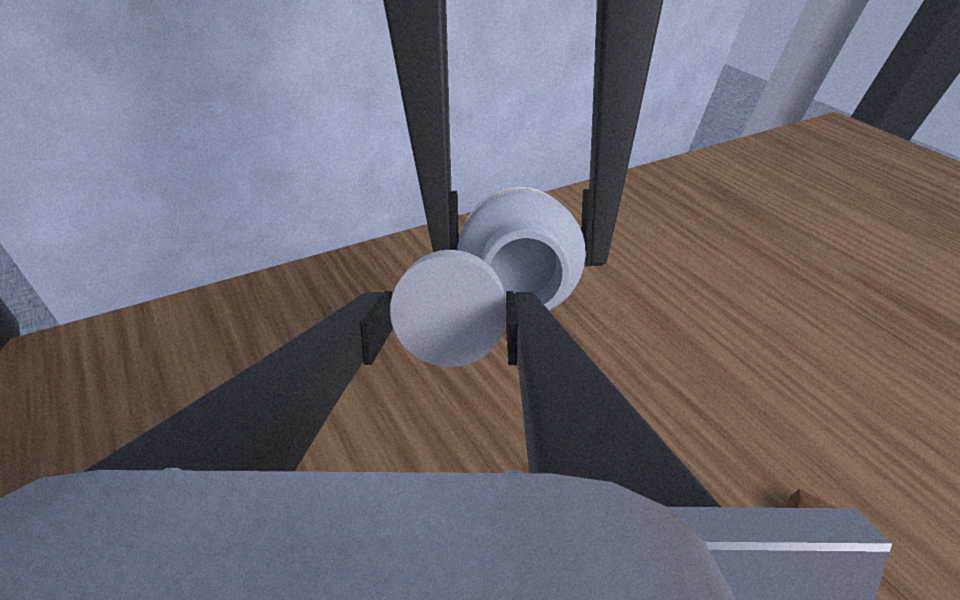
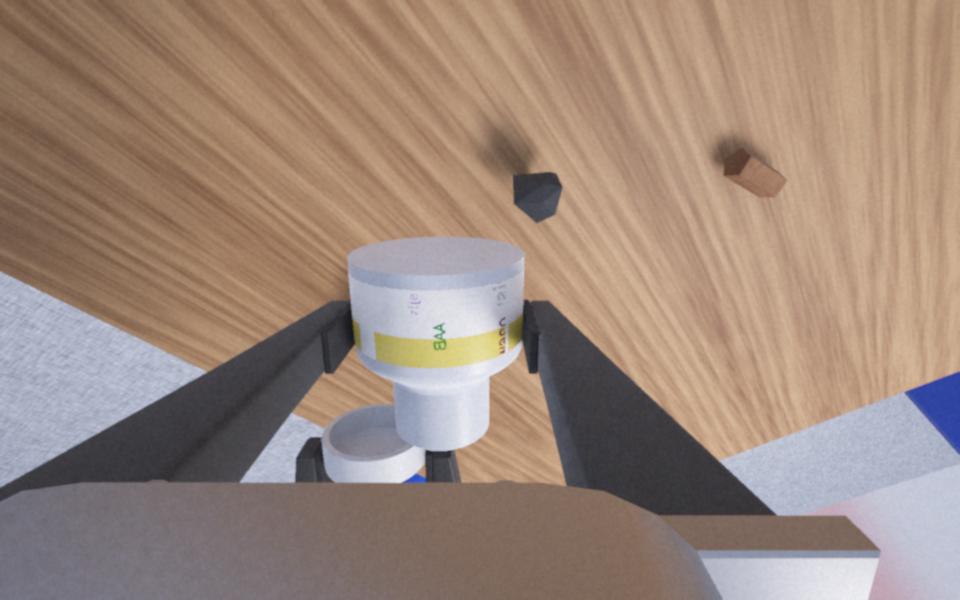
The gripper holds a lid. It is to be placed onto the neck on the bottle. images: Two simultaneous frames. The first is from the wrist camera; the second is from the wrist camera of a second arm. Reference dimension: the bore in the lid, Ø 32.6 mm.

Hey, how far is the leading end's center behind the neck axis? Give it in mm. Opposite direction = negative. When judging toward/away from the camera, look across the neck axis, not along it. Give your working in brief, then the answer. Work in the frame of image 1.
Image 1: leading end at (451,303), neck at (525,274)
Image 2: leading end at (374,429), neck at (442,423)
Let g be the gap along the axis, d the offset away from image 1's camera, and s the offset to the right in image 1
s ≈ -25.5 mm
In image 1 it looks 3.2 mm out along the axis: 0.25 g + 0.92 d + 0.29 s = 3.2
In image 2 it looks 0.6 mm out along the axis: 0.84 g - 0.54 d + 0.03 s = 0.6
Solving: g = 7.7 mm, d = 9.4 mm
Final answer: 9.4

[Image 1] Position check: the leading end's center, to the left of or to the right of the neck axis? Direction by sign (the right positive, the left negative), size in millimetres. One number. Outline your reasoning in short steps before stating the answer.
Leading end at (451,303), neck at (525,274)
Gap along the axis ≈ 7.5 mm
Pushed straight on, it lands at (453,297)
Its miss has a component of 71.3 px to the left
Scale that way ≈ 2.8 px/mm
Offset = 71.3 / 2.8 = 25.5 mm
Final answer: -25.5

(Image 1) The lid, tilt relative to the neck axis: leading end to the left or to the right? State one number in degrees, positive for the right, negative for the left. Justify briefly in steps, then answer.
Leading end at (451,303)
10 mm back along its center line: (448,312)
If it were straight, that would be at (448,312)
The difference has a component of 0.0 px to the left
At about 3.07 px/mm, that's 0.0 / 3.07 = 0.0 mm
Its rear end leans asin(0.0 / 10) = 0° that way
Final answer: 0
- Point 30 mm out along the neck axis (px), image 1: (531,299)
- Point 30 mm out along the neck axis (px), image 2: (445,494)
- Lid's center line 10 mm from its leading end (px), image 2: (376,452)
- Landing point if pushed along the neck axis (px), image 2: (373,411)
